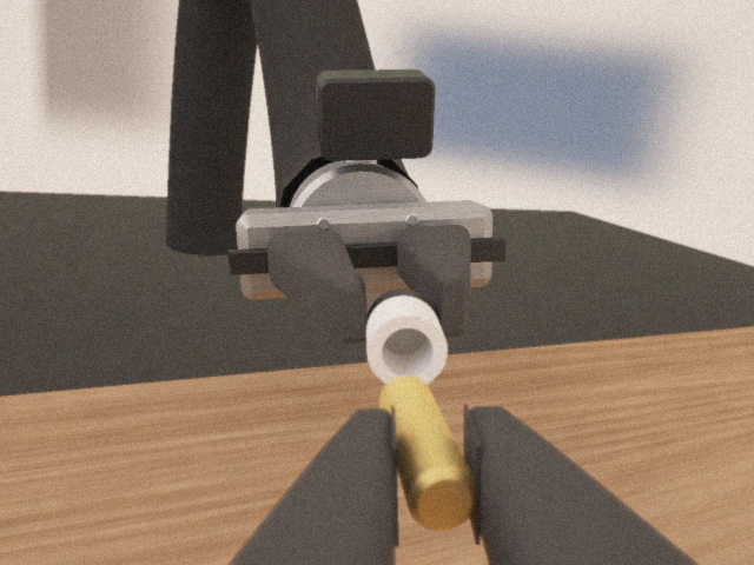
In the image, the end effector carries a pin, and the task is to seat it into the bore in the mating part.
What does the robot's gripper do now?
Swing the pin's tail end 5° left, pivoting on its tip. Shift the pin 2 mm right and 1 mm to the near side. Then guide it straight in.
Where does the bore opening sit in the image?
(407, 352)
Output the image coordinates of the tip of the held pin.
(404, 397)
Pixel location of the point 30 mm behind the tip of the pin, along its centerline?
(434, 475)
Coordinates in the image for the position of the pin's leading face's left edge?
(385, 401)
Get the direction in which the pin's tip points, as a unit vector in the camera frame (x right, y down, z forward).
[-0.11, -0.22, 0.97]
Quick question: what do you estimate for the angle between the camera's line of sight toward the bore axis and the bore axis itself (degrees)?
20°
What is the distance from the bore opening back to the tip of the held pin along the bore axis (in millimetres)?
23 mm
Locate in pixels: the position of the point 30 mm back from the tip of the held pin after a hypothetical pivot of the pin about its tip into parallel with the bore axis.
(417, 477)
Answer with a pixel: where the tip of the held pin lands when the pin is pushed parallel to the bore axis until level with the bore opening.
(397, 358)
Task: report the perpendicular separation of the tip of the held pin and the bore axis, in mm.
3 mm
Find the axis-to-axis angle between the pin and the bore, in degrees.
5°
